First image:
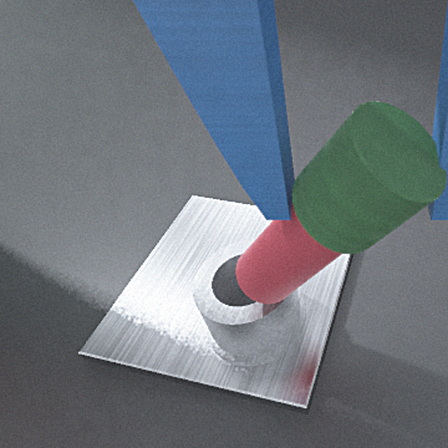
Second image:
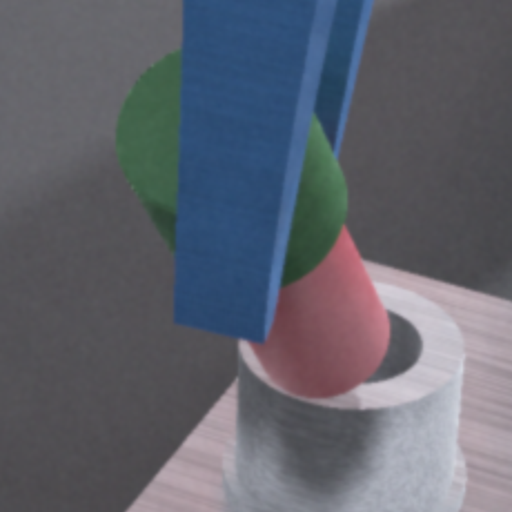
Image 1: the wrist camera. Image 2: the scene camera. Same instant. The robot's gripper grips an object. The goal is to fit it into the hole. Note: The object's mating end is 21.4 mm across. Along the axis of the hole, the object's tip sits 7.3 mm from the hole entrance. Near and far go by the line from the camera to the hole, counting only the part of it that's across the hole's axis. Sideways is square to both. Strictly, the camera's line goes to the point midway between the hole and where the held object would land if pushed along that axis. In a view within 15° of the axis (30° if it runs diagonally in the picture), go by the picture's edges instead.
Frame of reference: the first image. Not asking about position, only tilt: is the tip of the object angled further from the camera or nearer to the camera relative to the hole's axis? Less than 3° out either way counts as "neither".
further

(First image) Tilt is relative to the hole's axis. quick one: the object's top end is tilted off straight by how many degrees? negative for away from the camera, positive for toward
+22°

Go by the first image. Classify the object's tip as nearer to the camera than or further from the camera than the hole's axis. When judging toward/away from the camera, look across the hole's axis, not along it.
nearer

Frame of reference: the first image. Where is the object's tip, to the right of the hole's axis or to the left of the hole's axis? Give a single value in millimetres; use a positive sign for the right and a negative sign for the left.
7.7

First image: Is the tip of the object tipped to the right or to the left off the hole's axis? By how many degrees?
left, 27°

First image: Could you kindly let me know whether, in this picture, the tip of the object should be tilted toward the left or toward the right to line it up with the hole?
The tip should be tilted toward the right.
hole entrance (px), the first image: [244, 278]
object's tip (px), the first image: [266, 273]
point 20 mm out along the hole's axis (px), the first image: [232, 244]
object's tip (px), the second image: [322, 336]
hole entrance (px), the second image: [351, 342]
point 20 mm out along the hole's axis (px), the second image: [357, 239]
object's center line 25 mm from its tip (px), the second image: [289, 273]
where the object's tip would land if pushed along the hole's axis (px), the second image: [320, 373]
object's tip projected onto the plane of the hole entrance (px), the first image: [269, 285]

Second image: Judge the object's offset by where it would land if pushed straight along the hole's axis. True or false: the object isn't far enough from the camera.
True

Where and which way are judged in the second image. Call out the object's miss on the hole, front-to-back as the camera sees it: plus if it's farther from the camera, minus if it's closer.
-9.0 mm

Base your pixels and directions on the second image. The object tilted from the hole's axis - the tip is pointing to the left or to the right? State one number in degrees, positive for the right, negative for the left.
13
